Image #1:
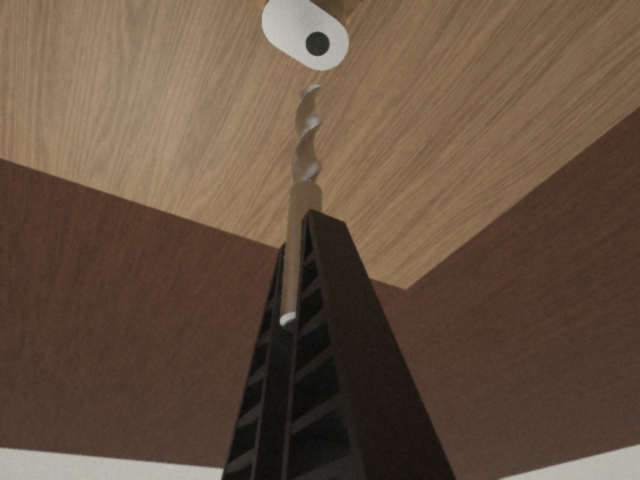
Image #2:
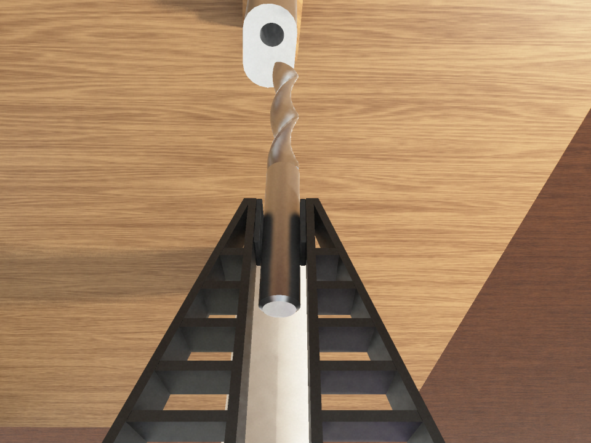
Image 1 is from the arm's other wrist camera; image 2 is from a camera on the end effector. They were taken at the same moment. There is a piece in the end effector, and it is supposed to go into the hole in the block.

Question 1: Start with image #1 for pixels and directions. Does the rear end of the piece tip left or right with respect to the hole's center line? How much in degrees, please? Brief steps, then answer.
Leading end at [310, 91]
50 mm back along its center line: [306, 175]
If it were straight, that would be at [310, 177]
The difference has a component of 3.4 px left
At about 3.16 px/mm, that's 3.4 / 3.16 = 1.1 mm
Its rear end leans asin(1.1 / 50) = 1° that way, so its leading end points right
Answer: Left, 1 deg
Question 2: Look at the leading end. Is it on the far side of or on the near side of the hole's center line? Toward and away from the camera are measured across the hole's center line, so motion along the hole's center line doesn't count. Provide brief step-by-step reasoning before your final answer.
Image #1: leading end at [310, 91], hole at [317, 44]
Image #2: leading end at [285, 69], hole at [271, 34]
Let g be the gap along the axis, d the offset away from image #1's camera, and s the offset to the right in image #1
s ≈ -3.3 mm
In image #1 it looks 16.7 mm out along the axis: 0.43 g + 0.9 d + 0.02 s = 16.7
In image #2 it looks 11.7 mm out along the axis: 0.43 g - 0.52 d - 0.74 s = 11.7
Solving: g = 27.9 mm, d = 5.3 mm
Answer: Far side
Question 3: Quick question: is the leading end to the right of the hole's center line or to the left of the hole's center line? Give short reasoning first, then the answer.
Leading end at [310, 91], hole at [317, 44]
Gap along the axis ≈ 27.8 mm
Pushed straight in, it lands at [310, 56]
Its miss has a component of 7.8 px left
Scale that way ≈ 2.33 px/mm
Offset = 7.8 / 2.33 = 3.3 mm
Answer: Left
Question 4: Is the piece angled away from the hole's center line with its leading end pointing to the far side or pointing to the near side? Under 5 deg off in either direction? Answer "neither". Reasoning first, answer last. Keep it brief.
If it were straight, the piece would be seen about 31° from end-on
It's seen about 30° from end-on
Its rear end leans 31 - 30 = 1° to the near side, so its leading end points to the far side
Answer: neither
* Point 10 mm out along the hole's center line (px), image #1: [317, 55]
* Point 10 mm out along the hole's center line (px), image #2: [271, 46]
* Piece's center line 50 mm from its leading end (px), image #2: [283, 156]
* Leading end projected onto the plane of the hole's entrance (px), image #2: [286, 35]
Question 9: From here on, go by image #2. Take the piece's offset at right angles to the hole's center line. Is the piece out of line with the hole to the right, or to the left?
right
